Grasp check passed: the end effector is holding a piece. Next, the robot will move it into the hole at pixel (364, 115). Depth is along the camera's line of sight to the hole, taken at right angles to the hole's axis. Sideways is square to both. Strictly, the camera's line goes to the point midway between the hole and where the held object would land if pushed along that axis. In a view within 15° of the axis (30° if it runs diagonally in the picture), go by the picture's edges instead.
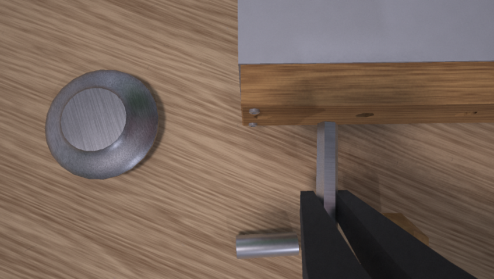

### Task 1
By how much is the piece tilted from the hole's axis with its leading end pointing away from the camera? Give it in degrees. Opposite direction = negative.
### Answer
4
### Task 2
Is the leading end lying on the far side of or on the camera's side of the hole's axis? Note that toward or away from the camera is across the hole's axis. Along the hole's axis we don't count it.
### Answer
camera's side
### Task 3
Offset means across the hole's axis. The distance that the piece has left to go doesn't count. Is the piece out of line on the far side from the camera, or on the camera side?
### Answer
On the camera side, 20.9 mm.
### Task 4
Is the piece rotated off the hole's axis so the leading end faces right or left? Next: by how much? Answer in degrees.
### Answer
4° right
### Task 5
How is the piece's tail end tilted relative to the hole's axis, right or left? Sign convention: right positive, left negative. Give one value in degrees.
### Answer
-4
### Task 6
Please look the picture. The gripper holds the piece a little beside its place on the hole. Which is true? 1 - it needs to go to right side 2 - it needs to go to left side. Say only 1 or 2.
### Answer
1
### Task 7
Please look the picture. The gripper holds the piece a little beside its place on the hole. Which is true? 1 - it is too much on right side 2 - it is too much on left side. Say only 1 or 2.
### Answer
2
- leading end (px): (327, 123)
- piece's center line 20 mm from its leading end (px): (327, 173)
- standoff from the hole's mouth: 6.8 mm
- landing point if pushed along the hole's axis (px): (326, 107)
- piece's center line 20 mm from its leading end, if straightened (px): (330, 173)
